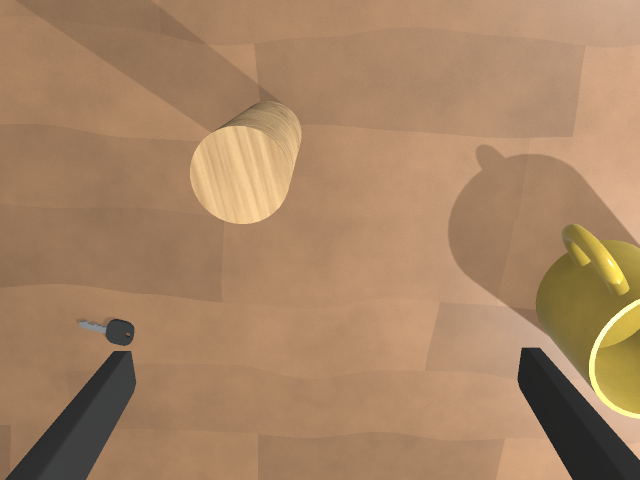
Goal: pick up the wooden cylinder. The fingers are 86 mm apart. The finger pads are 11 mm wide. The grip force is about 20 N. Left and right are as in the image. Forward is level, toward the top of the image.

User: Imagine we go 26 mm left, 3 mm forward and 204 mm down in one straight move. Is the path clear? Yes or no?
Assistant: Yes
